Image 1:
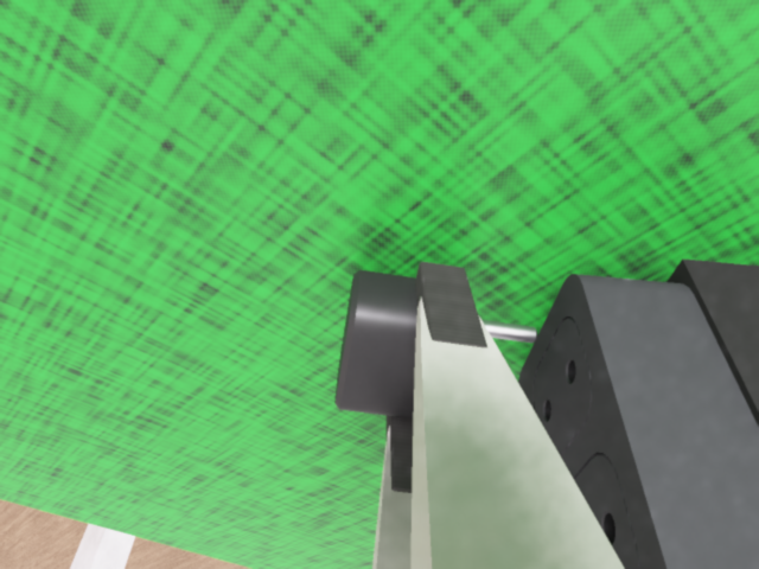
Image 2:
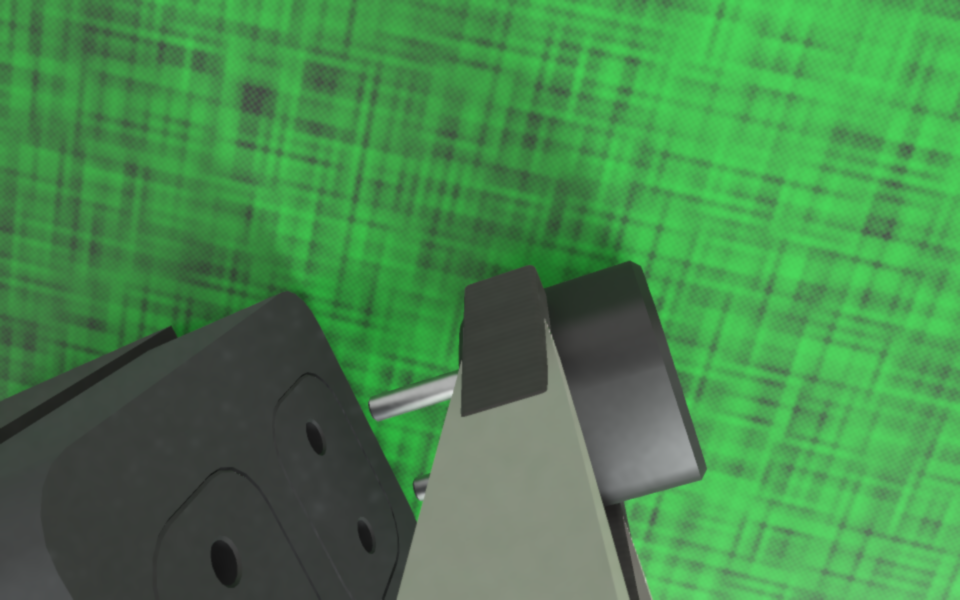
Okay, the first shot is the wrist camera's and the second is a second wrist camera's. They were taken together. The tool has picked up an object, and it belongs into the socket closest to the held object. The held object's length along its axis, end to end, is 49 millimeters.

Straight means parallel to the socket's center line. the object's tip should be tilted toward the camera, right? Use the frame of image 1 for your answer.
yes
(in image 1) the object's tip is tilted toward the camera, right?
no
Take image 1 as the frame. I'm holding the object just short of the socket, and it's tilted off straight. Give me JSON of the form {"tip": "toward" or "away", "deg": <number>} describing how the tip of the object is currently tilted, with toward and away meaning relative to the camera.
{"tip": "away", "deg": 4}
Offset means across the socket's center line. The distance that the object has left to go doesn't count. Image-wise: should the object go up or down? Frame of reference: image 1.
Down
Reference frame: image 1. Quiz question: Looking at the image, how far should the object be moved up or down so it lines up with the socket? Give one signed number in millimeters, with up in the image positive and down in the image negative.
-6.6 mm
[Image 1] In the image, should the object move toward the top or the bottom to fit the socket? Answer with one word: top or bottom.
bottom
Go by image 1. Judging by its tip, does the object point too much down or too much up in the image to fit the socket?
down
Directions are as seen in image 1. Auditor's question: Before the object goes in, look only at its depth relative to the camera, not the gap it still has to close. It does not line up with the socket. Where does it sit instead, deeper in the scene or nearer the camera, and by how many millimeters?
Deeper in the scene, 4.4 mm
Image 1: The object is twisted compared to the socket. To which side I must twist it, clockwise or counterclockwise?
Clockwise
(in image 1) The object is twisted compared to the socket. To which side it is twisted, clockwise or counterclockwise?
Counterclockwise
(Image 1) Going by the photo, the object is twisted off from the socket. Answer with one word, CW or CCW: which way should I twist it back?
CW
